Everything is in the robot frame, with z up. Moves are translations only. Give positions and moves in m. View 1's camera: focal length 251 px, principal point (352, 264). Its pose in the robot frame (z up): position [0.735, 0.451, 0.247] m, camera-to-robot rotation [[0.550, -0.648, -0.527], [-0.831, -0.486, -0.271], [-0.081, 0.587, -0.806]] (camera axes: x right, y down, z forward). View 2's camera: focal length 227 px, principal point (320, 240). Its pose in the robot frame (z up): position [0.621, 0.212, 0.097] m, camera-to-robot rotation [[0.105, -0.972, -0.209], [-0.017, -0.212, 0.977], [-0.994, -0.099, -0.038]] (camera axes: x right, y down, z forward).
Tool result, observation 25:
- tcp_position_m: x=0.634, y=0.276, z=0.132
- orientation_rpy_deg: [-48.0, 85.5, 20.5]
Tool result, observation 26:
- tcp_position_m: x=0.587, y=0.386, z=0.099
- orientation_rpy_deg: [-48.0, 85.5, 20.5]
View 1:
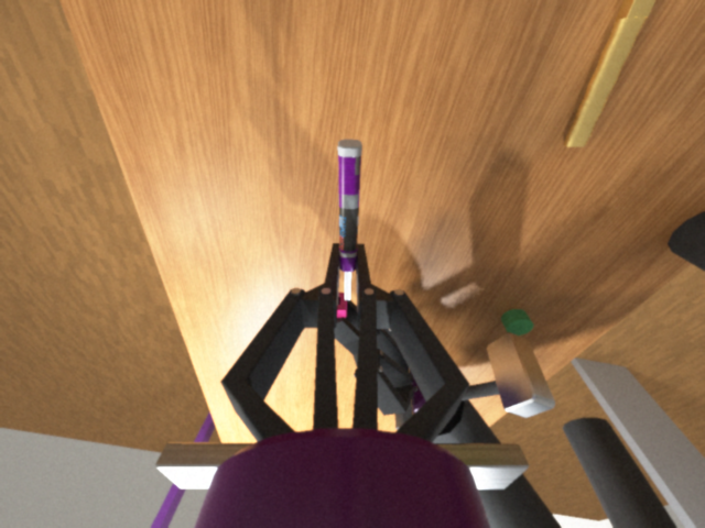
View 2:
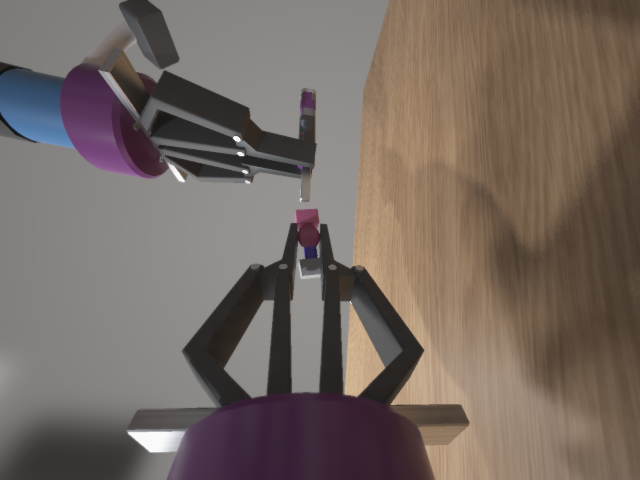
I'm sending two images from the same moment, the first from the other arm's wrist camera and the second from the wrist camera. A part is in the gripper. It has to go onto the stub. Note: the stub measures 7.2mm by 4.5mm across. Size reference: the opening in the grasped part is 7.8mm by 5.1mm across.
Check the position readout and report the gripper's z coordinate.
0.099 m
